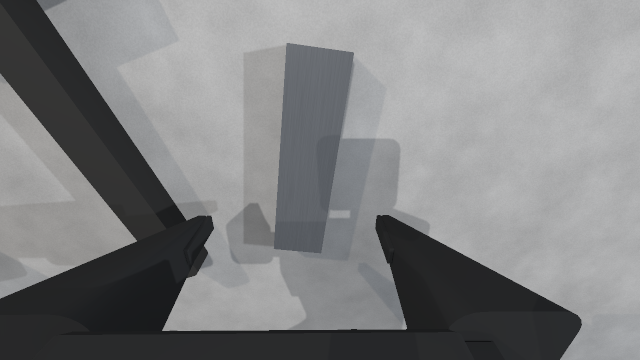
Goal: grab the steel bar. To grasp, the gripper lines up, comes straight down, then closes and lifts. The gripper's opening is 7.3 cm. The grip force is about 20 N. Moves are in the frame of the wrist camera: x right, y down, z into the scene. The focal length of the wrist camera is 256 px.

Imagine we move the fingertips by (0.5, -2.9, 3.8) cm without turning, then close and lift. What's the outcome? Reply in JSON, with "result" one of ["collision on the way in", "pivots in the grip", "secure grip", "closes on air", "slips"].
{"result": "secure grip"}
